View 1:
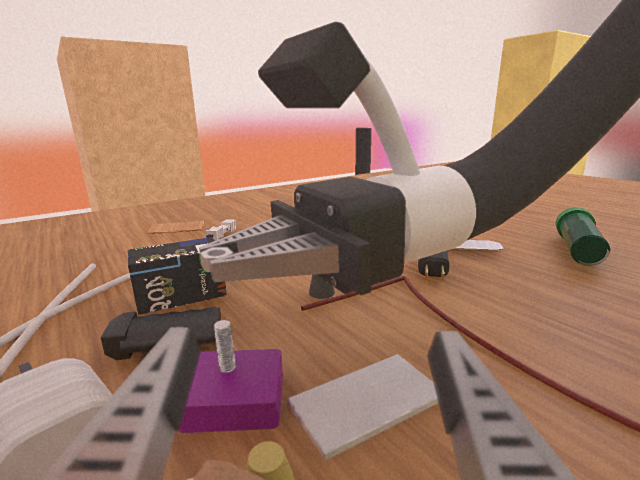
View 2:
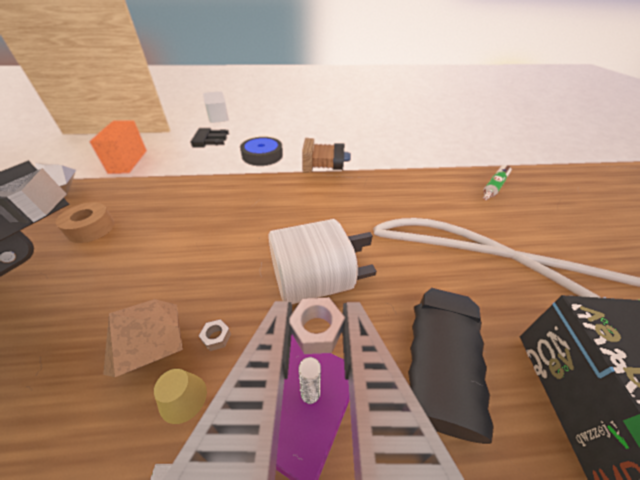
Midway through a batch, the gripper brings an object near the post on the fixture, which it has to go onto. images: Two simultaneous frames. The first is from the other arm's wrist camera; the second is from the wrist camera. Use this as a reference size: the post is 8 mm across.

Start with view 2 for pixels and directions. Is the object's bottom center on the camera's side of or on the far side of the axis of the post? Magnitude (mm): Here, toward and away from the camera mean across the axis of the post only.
2 mm to the camera's side
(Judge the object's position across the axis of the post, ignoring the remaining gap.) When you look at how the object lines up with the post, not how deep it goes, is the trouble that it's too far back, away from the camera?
No
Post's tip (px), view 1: (222,324)
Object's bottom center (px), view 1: (217,266)
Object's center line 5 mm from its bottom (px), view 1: (216,256)
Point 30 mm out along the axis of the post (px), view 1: (215,266)
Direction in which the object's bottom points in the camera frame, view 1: [-0.01, 0.93, 0.36]
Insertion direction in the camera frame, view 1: [0.02, 0.94, 0.34]
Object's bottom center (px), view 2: (317,331)
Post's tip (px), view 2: (309,368)
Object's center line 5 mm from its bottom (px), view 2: (316,322)
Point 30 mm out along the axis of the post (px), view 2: (308,323)
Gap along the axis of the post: 29 mm
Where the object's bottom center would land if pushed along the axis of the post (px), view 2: (316,372)
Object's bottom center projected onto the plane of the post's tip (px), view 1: (224,320)
